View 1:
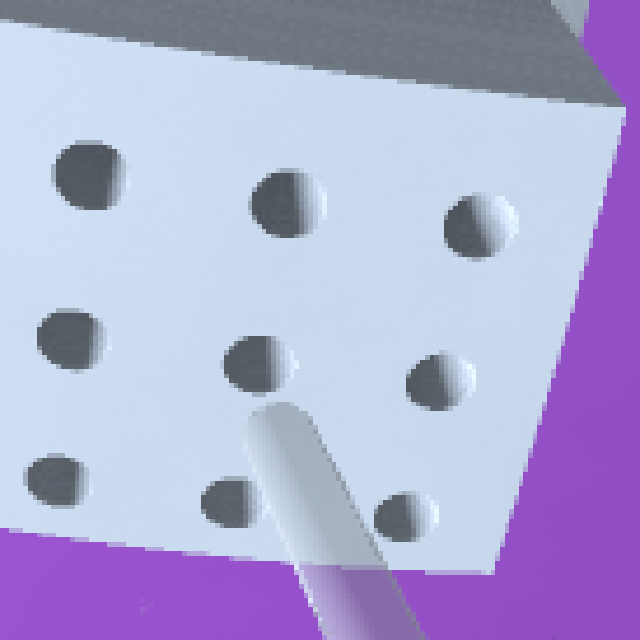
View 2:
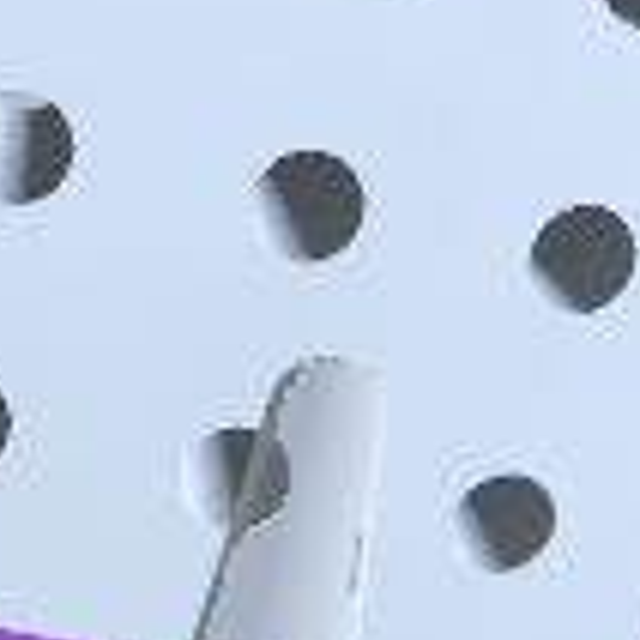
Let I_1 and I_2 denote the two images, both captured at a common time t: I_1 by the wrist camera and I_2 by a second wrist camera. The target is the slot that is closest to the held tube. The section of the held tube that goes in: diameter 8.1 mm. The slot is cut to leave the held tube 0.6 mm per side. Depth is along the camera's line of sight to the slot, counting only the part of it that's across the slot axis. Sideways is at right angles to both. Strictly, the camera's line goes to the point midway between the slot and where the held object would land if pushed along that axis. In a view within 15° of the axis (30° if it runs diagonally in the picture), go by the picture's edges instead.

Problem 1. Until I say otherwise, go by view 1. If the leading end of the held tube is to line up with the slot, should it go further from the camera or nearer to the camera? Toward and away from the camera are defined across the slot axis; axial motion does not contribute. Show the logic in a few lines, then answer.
View 1: tip at [275, 430], slot at [259, 365]
View 2: tip at [328, 408], slot at [307, 206]
Let g be the gap along the axis, d the offset away from view 1's camera, and s the offset to the right in view 1
s ≈ 1.4 mm
In view 1 it looks 7.4 mm out along the axis: 0.57 g + 0.82 d - 0.01 s = 7.4
In view 2 it looks 12.8 mm out along the axis: 0.28 g - 0.84 d - 0.47 s = 12.8
Solving: g = 24.4 mm, d = -7.9 mm
=> further
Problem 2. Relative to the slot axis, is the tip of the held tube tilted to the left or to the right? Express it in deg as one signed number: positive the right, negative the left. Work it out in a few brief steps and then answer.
Tip at [275, 430]
30 mm back along its center line: [360, 608]
If it were straight, that would be at [292, 619]
The difference has a component of 69.1 px to the right
At about 10.94 px/mm, that's 69.1 / 10.94 = 6.3 mm
Its tail end leans asin(6.3 / 30) = 12° that way, so its tip points to the left
=> -12
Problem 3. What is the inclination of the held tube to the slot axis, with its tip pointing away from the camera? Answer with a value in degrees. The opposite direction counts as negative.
0
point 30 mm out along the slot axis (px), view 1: [269, 515]
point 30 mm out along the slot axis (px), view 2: [369, 323]
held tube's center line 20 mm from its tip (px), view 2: [301, 531]
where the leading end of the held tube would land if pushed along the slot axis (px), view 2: [286, 300]
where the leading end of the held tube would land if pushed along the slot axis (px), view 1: [267, 314]
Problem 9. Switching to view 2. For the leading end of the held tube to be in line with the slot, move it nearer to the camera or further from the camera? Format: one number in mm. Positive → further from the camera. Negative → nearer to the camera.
-6.4
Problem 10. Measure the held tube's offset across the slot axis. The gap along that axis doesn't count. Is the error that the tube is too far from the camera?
Yes
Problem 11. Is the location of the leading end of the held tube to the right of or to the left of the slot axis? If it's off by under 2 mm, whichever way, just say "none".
left
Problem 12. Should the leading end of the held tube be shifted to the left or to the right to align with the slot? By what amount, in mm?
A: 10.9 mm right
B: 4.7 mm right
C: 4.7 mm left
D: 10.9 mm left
B
